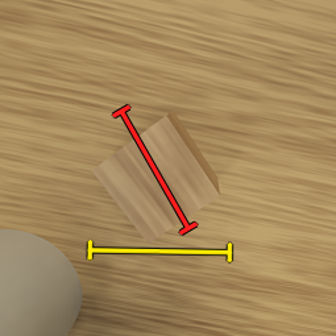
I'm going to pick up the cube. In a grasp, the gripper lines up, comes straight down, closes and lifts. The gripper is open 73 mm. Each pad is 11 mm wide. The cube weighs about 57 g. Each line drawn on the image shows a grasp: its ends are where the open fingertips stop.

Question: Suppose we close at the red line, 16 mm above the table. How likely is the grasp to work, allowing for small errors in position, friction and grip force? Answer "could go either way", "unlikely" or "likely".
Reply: likely
